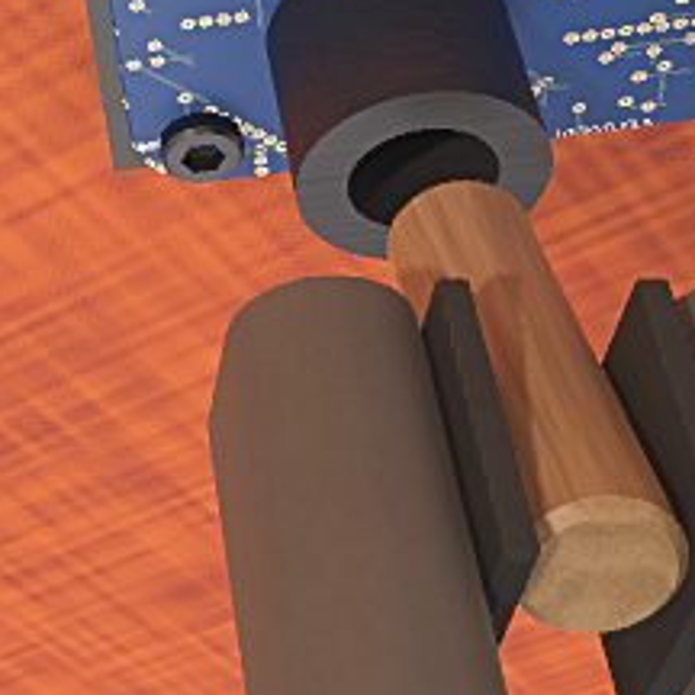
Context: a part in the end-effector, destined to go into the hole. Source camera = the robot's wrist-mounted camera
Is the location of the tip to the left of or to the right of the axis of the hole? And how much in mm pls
Right, 1.1 mm

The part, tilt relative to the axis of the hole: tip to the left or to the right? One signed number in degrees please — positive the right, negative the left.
-5

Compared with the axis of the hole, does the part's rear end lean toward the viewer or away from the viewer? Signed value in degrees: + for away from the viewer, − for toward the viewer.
-17

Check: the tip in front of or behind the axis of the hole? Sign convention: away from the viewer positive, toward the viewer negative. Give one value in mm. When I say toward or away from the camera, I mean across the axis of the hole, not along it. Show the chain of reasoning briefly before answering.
Tip at (455, 235), hole at (423, 179)
Gap along the axis ≈ 8.2 mm
Pushed straight in, it lands at (431, 144)
Its miss has a component of 32.2 px toward the viewer
Scale that way ≈ 9.28 px/mm
Offset = 32.2 / 9.28 = 3.5 mm
Answer: -3.5
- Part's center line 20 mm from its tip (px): (536, 422)
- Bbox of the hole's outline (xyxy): [347, 128, 499, 228]
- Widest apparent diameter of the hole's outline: 155 px
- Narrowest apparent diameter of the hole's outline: 97 px
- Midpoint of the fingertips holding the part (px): (512, 378)
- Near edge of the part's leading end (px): (441, 188)
